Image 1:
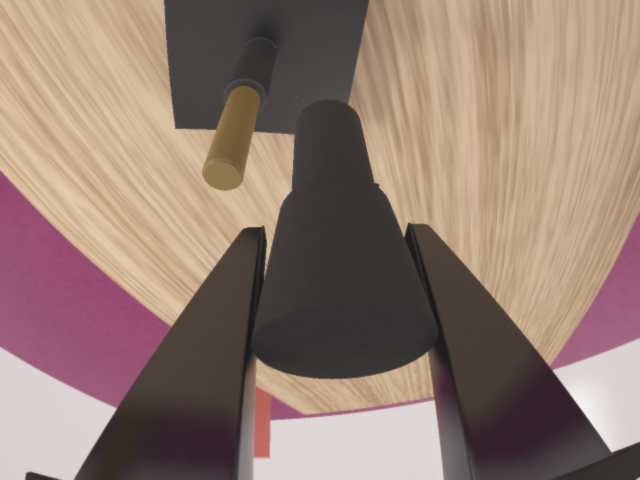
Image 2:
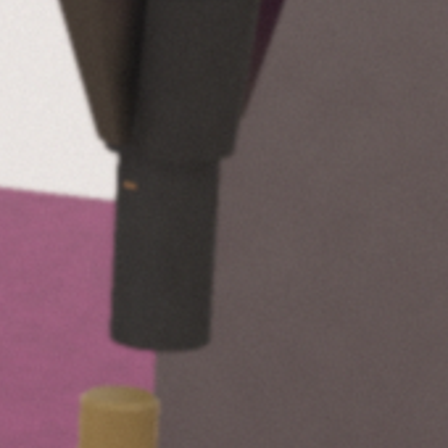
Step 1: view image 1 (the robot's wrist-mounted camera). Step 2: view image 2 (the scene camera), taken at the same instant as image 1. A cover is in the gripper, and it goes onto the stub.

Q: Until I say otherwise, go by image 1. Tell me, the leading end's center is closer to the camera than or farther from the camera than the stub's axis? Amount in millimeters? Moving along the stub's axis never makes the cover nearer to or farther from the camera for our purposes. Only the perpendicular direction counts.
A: 24 mm closer
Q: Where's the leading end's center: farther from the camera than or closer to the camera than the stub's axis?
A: Closer
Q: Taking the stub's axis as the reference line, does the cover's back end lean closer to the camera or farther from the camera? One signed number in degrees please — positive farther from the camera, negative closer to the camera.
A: 0.0
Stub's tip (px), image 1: (222, 176)
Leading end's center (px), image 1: (328, 128)
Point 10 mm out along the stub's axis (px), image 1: (216, 196)
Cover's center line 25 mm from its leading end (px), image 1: (332, 181)
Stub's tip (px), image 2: (120, 394)
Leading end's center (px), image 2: (159, 339)
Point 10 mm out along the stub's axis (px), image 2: (122, 341)
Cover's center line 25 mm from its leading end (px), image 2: (165, 213)
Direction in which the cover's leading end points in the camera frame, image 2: [-0.04, 0.95, 0.32]
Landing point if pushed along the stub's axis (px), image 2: (159, 343)
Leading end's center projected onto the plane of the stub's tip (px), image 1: (328, 127)
